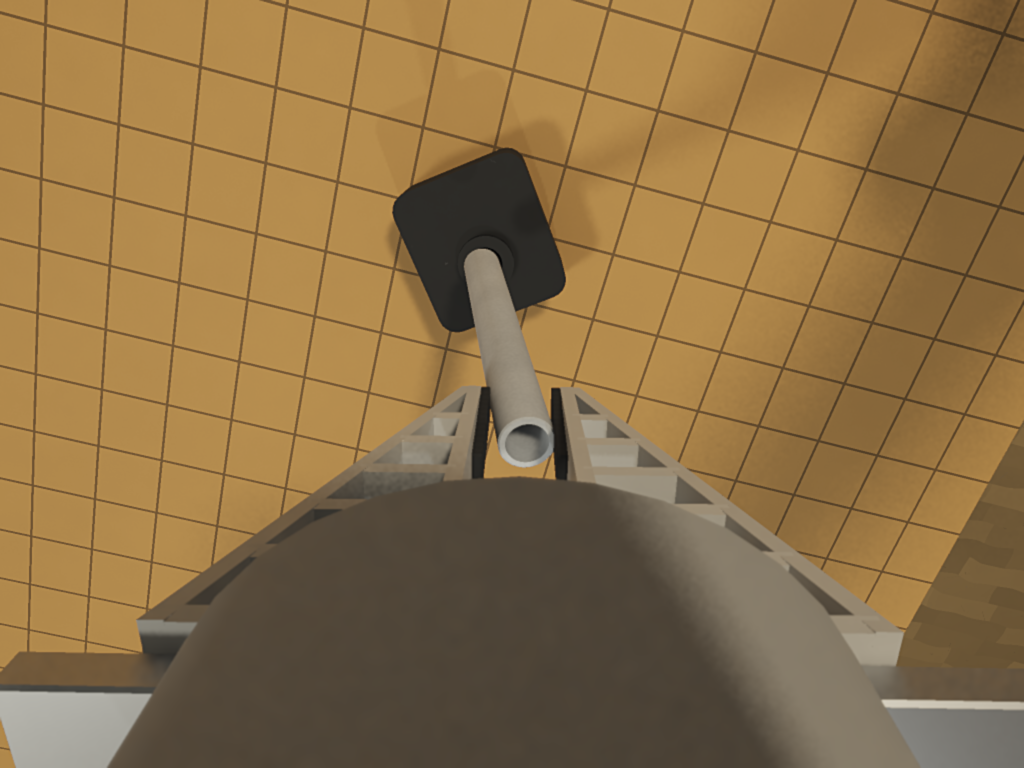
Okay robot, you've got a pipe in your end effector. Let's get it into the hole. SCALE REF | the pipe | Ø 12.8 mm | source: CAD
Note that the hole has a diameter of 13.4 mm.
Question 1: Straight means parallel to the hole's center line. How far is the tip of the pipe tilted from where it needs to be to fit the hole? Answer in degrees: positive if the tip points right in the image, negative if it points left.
-7°
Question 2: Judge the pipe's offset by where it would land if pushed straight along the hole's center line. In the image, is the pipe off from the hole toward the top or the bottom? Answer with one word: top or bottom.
top
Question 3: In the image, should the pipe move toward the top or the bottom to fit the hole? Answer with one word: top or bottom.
bottom
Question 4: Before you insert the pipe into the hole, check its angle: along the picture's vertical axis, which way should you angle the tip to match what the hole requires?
Down
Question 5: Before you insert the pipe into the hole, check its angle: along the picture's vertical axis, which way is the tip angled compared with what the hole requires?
Up
